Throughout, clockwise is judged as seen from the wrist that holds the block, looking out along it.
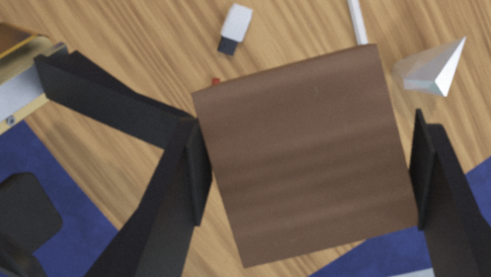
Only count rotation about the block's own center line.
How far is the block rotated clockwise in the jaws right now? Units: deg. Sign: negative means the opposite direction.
-16.1
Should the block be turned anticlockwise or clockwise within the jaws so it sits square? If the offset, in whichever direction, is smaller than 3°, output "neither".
clockwise
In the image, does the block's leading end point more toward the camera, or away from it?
away
